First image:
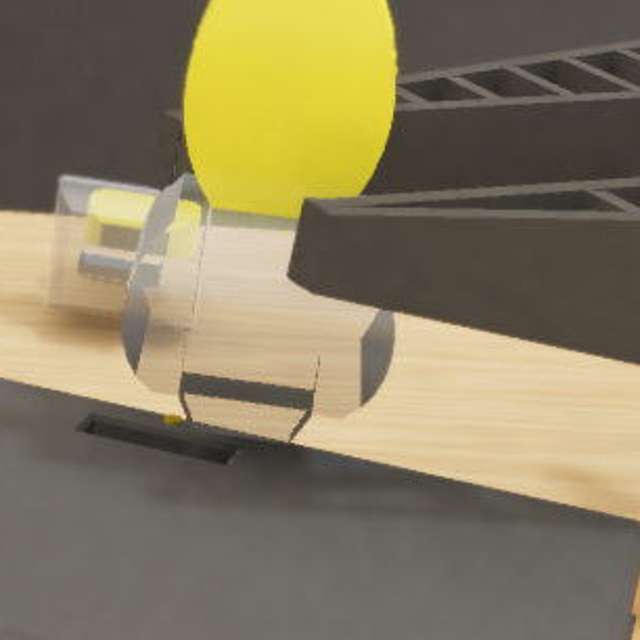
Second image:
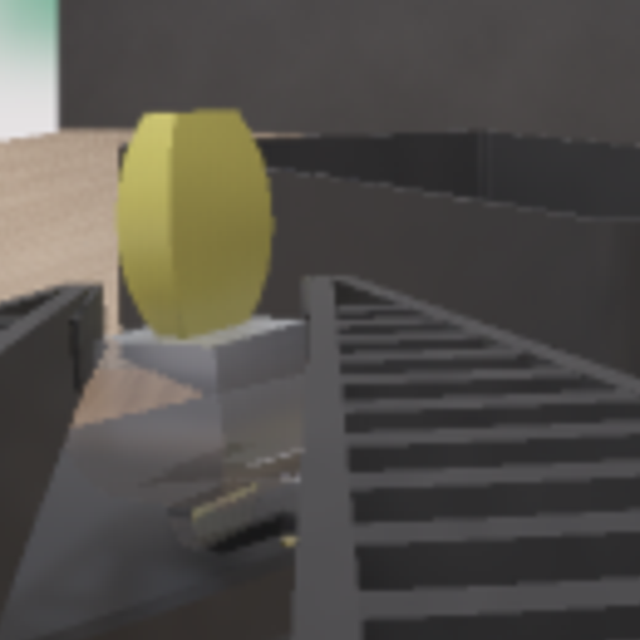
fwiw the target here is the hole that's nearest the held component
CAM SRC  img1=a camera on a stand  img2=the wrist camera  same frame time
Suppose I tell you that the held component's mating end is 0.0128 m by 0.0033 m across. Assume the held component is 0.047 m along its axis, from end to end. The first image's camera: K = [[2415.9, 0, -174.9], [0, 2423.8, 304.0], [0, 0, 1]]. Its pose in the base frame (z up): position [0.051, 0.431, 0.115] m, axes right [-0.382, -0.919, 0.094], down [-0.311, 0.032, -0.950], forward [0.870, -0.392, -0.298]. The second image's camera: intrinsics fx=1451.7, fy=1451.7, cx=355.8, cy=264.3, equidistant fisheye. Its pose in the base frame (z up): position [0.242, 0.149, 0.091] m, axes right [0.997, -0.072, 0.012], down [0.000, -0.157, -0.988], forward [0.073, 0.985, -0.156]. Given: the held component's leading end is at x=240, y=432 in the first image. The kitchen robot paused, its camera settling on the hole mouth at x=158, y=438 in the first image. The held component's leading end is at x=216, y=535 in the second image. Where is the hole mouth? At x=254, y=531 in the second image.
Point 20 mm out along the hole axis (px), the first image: x=186, y=243
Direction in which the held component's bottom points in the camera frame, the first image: [-0.07, 0.93, 0.36]
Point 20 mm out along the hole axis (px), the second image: x=253, y=363
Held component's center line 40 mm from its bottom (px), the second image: x=194, y=173
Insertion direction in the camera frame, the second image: [-0.01, 0.99, 0.16]
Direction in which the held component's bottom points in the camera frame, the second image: [0.05, 0.99, 0.11]
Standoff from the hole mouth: 1.9 mm
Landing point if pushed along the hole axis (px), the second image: x=217, y=551
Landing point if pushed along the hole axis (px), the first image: x=237, y=450

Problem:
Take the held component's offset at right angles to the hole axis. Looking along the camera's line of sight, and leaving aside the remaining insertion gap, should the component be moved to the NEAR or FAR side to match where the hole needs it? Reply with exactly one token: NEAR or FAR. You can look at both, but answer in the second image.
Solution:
FAR

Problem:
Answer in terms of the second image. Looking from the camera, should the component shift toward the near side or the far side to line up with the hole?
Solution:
Far side

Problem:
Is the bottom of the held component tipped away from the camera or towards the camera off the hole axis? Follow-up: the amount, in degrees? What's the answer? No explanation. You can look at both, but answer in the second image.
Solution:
Towards, 3 degrees

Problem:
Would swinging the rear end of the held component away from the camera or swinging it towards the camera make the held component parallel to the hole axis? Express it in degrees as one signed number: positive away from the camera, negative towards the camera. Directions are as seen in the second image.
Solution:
-3

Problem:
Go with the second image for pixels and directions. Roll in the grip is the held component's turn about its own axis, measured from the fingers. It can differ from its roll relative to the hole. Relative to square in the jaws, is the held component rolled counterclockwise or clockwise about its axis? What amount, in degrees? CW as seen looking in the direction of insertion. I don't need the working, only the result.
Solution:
Clockwise, 31 degrees

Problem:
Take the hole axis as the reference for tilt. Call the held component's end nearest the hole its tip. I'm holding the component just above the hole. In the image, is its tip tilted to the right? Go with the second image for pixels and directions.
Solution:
Yes

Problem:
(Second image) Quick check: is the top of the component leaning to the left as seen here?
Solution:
Yes.

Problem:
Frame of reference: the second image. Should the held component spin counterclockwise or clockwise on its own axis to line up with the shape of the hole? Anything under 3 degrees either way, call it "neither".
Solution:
Clockwise
